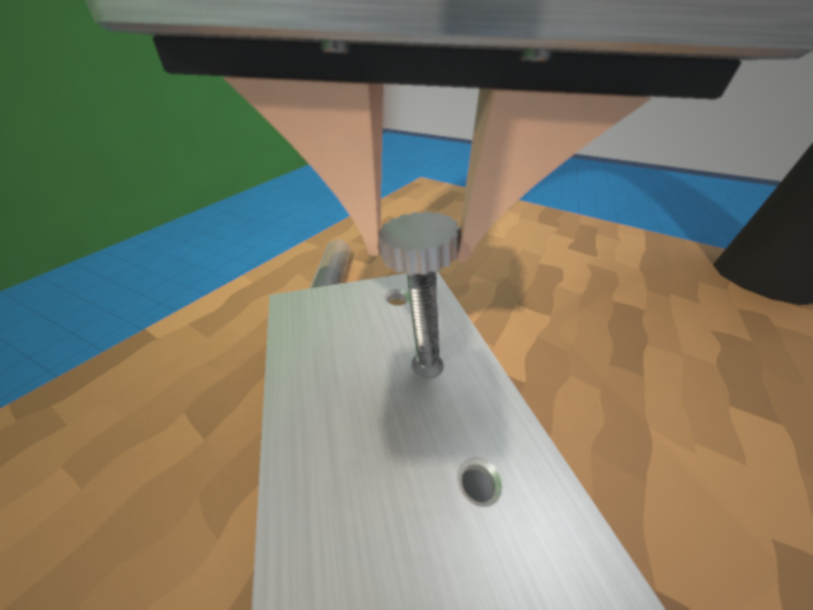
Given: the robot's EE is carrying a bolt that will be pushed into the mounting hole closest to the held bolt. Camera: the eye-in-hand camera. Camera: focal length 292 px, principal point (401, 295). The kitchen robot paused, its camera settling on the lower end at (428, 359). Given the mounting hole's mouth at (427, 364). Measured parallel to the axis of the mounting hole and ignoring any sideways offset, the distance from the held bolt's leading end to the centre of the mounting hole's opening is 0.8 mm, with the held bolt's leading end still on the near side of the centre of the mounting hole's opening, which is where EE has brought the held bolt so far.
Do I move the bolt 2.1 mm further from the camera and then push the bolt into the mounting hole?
No. That move goes the wrong way. Swing the bolt's upper end 8° to the right, pivoting on its lower end. Shift the bolt 2.1 mm nearer to the camera. Then guide it straight in.

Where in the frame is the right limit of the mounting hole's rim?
(439, 366)

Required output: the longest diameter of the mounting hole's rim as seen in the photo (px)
25 px

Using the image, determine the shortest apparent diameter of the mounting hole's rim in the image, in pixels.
20 px

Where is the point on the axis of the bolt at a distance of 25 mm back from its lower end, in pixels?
(424, 317)

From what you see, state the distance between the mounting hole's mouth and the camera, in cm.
12.7 cm

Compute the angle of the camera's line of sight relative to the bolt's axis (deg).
38°

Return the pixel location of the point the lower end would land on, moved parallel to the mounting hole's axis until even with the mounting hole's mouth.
(428, 360)

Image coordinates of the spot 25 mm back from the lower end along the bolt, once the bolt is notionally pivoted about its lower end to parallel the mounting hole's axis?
(434, 317)

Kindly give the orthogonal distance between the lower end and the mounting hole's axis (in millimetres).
2.1 mm
